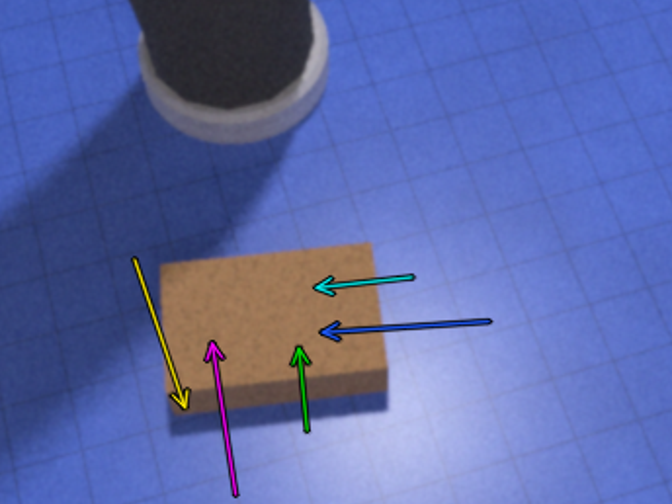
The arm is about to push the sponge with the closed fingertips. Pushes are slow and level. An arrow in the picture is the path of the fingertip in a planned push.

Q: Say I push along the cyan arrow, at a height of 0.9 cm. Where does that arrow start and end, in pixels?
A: From (412, 277) to (316, 287)

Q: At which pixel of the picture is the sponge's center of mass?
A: (274, 327)

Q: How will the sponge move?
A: It slides, and turns counterclockwise by about 15° (seen from above).
